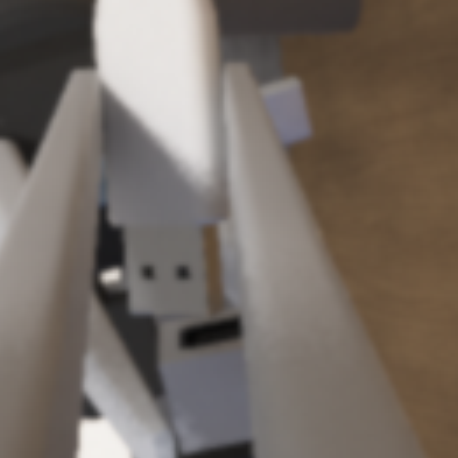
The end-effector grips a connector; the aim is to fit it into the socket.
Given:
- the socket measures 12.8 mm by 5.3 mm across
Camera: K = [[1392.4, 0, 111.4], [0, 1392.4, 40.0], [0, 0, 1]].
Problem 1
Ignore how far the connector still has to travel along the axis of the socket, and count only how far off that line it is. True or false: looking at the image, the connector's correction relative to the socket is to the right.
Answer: True

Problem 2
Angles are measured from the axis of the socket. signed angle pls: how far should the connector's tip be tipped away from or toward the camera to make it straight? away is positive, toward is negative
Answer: +15°

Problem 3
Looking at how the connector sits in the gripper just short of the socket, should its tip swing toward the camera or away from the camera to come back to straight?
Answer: Its tip should swing 15° away from the camera.

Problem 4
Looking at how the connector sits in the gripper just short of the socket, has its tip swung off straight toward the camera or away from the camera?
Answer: Its tip has swung 15° toward the camera.

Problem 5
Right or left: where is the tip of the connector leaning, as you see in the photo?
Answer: left

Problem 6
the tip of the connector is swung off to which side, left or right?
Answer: left
